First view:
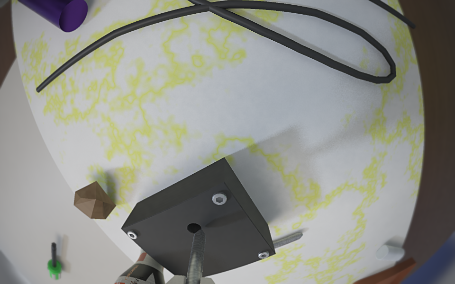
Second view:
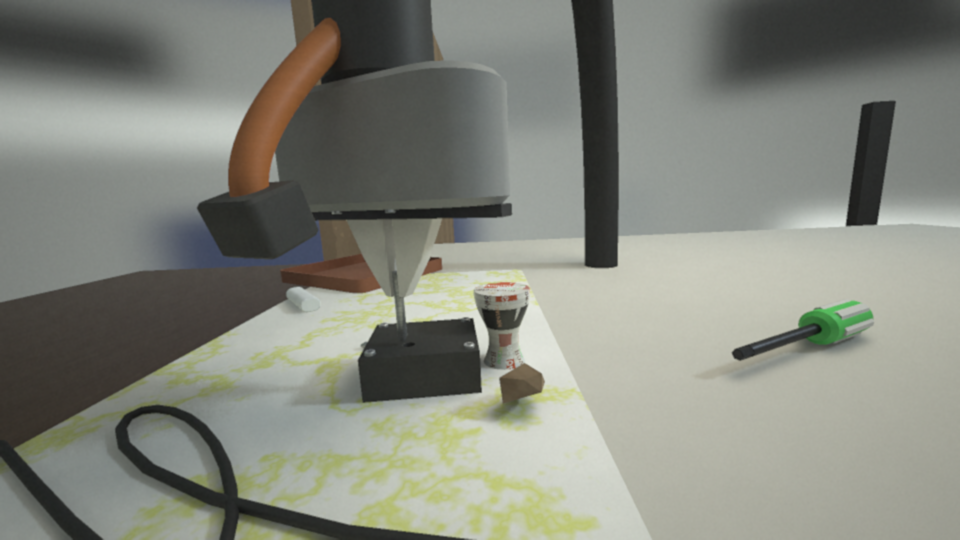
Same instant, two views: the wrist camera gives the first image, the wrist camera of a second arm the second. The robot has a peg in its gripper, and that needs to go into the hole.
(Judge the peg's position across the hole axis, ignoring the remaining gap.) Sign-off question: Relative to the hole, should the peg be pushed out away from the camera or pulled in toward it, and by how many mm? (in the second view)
In toward the camera, 1 mm
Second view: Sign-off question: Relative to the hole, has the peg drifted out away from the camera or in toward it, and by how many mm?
Out away from the camera, 1 mm
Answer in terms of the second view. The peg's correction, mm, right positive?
3 mm
